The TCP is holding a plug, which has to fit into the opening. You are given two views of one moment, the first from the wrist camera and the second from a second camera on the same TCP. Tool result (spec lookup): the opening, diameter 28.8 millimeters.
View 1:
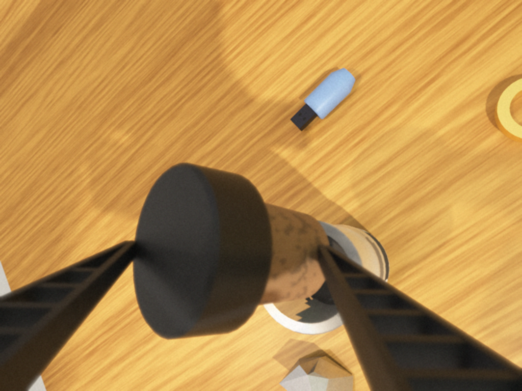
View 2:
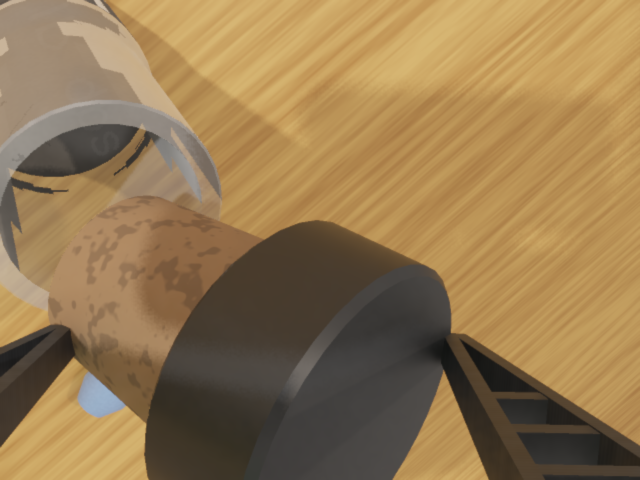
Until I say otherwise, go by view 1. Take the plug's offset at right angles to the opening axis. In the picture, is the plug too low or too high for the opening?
It's too high in the picture.

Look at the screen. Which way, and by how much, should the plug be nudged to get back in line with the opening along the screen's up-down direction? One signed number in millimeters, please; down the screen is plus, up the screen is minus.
+6 mm

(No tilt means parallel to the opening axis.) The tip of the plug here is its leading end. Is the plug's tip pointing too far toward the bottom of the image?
Yes

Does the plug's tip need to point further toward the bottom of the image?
No

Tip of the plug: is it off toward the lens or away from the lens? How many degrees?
Toward the lens, 26.4°

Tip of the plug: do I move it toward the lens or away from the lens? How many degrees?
Away from the lens, 26.4°
